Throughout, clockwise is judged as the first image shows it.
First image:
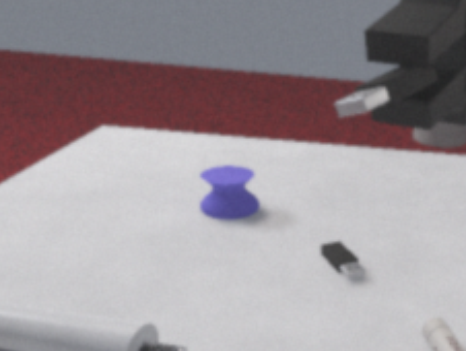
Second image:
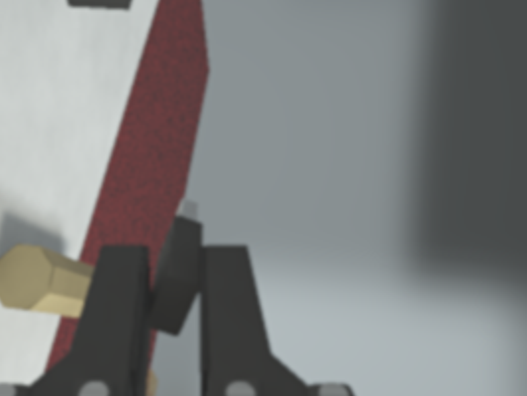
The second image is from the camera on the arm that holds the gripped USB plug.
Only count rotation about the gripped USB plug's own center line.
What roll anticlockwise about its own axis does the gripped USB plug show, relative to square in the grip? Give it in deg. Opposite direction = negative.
20.1
